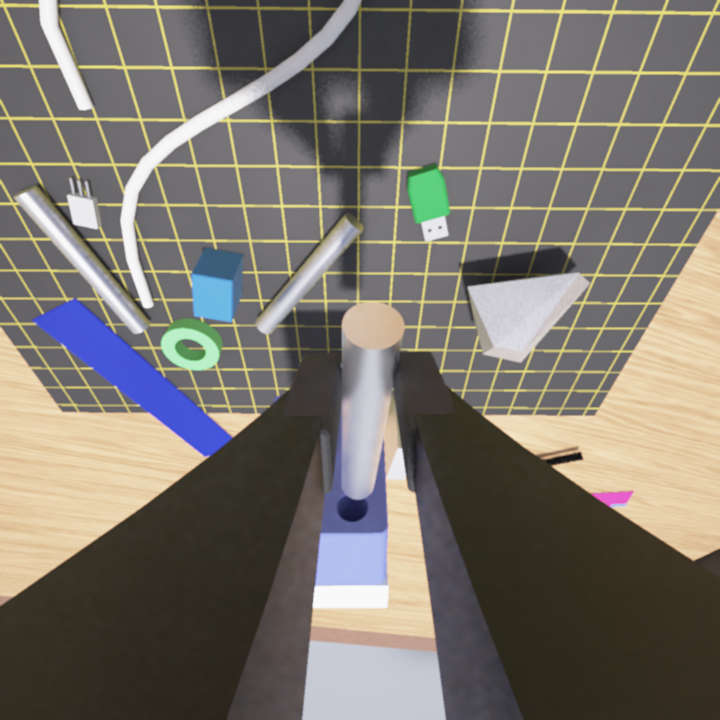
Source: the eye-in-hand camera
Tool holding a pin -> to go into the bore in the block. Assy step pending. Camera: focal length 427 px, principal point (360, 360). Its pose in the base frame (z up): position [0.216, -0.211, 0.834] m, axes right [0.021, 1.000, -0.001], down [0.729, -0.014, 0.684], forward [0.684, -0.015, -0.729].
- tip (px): (357, 483)
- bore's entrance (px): (352, 506)
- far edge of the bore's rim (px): (351, 492)
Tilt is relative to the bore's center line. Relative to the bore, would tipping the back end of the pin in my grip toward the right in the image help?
No
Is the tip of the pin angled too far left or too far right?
Too far left
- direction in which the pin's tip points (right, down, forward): [-0.04, 0.58, 0.82]
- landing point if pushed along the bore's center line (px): (358, 506)
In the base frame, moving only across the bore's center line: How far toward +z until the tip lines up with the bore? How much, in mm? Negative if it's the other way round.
0
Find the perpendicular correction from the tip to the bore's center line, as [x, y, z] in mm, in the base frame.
[0.0, -2.5, 0.1]
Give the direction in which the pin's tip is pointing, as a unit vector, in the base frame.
[0.98, -0.06, -0.20]
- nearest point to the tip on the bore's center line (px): (350, 483)
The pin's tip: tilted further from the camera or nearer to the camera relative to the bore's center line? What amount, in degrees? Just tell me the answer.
further, 11.8 degrees
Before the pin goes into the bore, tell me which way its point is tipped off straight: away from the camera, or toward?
Away
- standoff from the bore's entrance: 17 mm
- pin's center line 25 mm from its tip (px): (360, 455)
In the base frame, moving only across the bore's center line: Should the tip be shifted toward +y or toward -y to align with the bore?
-y
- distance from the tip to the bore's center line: 2 mm
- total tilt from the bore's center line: 12.1 degrees
